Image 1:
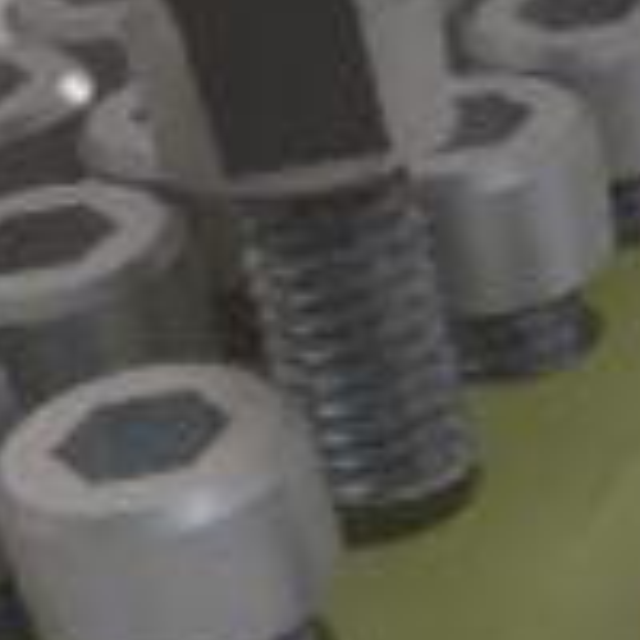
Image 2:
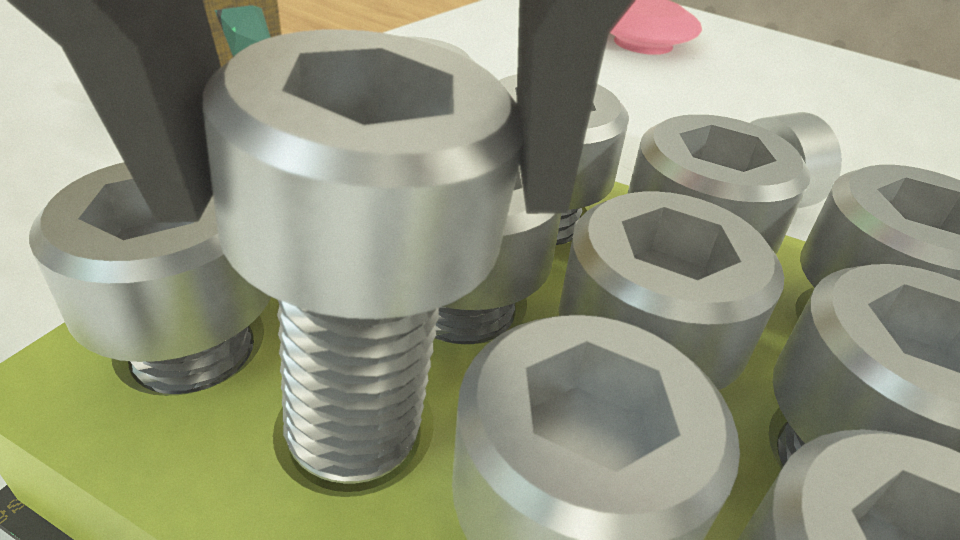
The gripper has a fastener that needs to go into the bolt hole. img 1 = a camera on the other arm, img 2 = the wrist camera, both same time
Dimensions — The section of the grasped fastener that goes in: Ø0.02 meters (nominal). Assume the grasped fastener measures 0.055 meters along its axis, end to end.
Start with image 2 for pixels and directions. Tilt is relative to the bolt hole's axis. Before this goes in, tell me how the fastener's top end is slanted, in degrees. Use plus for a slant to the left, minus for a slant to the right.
-5.2°
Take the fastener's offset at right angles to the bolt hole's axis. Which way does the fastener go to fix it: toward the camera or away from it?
Away from the camera, 2.2 mm.
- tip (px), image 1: [391, 468]
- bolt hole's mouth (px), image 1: [376, 488]
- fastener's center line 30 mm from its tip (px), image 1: [329, 214]
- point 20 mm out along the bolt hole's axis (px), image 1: [335, 332]
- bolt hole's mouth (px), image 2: [354, 425]
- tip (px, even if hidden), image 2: [352, 428]
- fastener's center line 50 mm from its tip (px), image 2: [371, 126]
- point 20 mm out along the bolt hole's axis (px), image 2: [346, 333]
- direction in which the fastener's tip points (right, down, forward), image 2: [-0.16, 0.76, 0.62]
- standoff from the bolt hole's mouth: 2.3 mm
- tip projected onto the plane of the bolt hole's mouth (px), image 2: [353, 437]
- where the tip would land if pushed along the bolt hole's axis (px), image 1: [395, 485]
